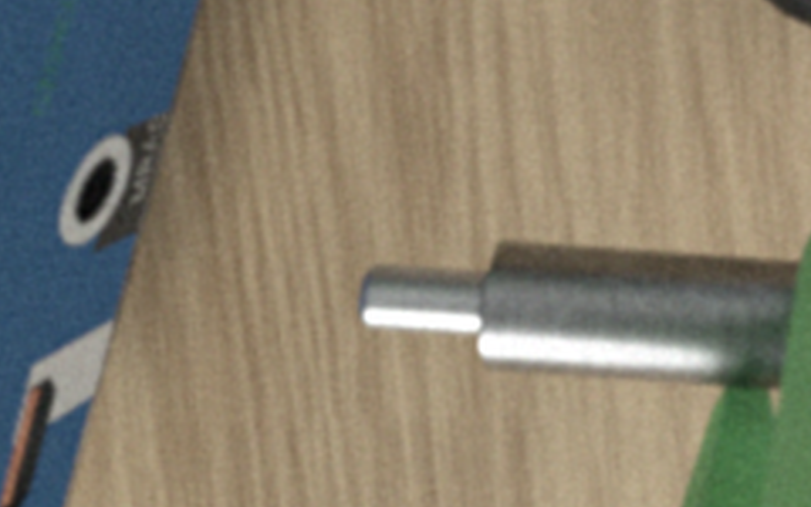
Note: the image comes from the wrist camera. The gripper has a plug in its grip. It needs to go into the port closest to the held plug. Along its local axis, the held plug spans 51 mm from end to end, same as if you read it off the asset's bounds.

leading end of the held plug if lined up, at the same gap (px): [367, 292]
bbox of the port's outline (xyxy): [74, 155, 117, 224]
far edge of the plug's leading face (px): [368, 297]
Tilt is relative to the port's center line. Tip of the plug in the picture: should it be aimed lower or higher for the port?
higher
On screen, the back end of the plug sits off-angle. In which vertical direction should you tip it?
Down
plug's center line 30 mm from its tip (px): [717, 320]
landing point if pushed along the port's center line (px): [92, 192]
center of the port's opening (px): [96, 189]
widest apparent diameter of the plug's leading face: 47 px
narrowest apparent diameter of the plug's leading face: 9 px
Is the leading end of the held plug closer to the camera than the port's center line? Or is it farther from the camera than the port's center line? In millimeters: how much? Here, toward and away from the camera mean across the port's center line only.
closer, 0.6 mm
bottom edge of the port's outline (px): [80, 224]
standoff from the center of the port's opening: 26.2 mm
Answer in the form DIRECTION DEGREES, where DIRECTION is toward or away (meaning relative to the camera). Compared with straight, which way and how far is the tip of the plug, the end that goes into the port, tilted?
toward 4
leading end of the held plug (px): [364, 295]
